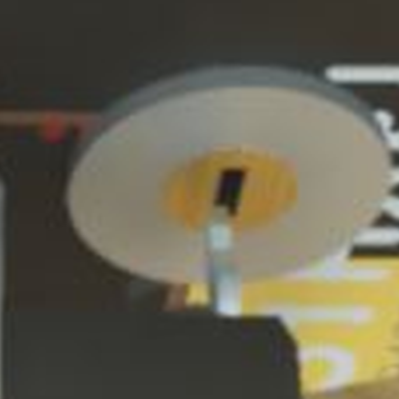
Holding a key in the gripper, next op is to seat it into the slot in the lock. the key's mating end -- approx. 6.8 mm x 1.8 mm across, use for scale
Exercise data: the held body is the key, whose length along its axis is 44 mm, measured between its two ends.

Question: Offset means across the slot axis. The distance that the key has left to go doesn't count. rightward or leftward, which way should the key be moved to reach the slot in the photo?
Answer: rightward
